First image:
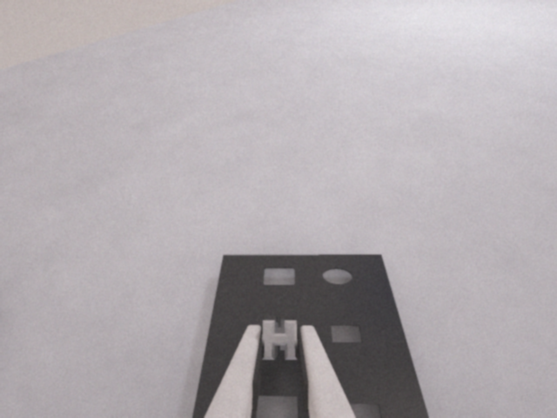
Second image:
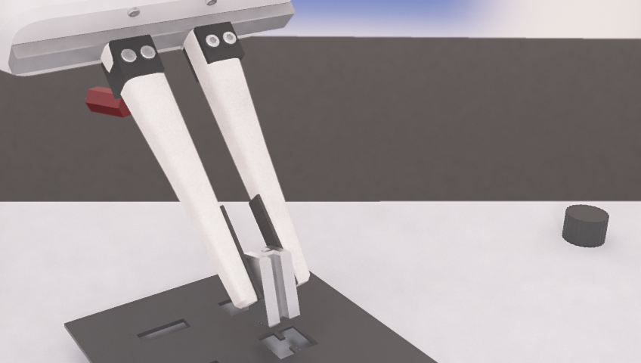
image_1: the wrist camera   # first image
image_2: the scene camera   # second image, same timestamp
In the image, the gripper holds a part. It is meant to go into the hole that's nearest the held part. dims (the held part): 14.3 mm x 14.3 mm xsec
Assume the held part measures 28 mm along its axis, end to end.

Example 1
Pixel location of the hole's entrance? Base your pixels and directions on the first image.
[278, 332]

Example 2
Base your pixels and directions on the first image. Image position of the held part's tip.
[281, 338]

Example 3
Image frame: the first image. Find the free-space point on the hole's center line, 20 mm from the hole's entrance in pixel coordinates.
[276, 321]

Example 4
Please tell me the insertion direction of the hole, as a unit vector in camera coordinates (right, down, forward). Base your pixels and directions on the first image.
[0.04, 0.66, 0.75]

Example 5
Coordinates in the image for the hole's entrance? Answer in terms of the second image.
[287, 340]

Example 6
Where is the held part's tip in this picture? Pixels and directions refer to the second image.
[275, 318]

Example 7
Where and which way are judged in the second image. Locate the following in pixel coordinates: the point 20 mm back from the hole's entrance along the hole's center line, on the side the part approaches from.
[287, 296]

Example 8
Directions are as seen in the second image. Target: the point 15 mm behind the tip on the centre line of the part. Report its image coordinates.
[269, 282]

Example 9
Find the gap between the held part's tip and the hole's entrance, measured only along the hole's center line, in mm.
8.2

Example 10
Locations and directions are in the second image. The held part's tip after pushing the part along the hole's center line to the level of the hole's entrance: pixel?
[275, 336]

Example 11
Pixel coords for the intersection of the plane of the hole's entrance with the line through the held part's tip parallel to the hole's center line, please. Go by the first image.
[282, 342]

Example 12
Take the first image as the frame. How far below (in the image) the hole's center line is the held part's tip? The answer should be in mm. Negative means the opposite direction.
4.9

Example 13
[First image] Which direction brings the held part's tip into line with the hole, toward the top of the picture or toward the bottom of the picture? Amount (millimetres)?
4.9 mm up

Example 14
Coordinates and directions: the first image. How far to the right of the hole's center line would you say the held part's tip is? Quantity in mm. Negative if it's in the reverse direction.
2.3

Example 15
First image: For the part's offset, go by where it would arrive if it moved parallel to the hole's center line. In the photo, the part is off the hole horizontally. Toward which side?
The right side

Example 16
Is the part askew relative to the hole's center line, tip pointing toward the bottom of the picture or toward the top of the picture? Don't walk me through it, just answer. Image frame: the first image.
up

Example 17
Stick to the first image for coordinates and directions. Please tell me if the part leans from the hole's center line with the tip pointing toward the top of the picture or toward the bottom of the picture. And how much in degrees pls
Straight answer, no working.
14 deg up

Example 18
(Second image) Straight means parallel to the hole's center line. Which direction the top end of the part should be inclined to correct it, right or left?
It should be inclined to the right.

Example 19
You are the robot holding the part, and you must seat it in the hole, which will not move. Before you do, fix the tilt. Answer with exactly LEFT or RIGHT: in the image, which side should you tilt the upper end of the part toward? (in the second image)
RIGHT
